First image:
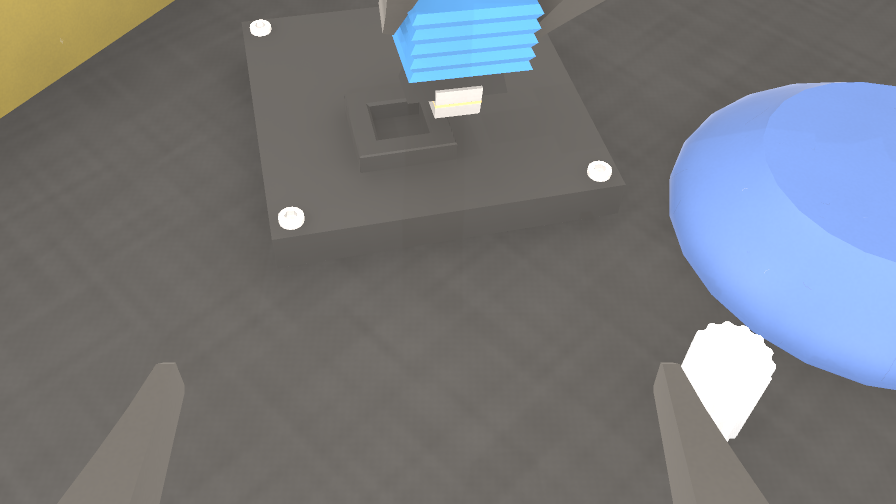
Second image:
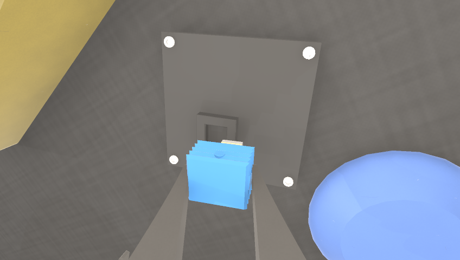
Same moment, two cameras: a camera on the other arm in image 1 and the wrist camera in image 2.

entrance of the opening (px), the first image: (399, 117)
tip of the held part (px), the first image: (450, 101)
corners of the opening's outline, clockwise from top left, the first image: (369, 104), (418, 97), (429, 131), (378, 138)
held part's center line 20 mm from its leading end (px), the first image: (457, 38)
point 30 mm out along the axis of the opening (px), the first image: (397, 23)
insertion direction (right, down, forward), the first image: [-0.03, 0.64, 0.77]
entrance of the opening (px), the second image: (215, 136)
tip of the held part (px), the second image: (232, 149)
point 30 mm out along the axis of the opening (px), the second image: (197, 158)
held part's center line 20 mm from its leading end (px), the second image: (224, 166)
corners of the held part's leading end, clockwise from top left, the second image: (223, 139), (242, 141), (241, 158), (223, 156)
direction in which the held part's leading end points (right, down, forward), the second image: [0.23, -0.39, 0.89]
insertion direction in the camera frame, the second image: [0.27, -0.36, 0.89]
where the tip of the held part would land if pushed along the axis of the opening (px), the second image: (235, 145)
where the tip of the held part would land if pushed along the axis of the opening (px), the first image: (450, 119)
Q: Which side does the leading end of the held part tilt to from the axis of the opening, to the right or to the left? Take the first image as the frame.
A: left
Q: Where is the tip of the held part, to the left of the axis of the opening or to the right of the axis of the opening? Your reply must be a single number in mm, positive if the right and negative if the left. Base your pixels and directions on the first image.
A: +14
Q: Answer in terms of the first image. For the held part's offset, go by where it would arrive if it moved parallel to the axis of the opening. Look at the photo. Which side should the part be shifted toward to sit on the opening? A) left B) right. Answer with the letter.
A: A
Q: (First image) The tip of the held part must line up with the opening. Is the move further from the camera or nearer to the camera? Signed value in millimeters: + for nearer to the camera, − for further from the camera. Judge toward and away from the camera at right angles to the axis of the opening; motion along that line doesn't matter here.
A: -1
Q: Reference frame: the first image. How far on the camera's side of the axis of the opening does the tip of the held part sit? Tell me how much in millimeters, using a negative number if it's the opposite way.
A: +1
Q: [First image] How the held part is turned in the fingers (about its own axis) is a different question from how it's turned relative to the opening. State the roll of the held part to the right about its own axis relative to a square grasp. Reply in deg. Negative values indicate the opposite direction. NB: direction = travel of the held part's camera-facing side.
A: -1
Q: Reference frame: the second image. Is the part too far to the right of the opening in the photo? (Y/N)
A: Y
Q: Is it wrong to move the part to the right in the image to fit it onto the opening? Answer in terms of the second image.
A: Yes
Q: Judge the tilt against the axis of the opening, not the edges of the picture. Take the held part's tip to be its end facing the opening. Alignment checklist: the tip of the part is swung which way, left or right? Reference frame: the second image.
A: left
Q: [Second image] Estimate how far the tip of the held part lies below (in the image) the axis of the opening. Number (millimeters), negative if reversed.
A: +4
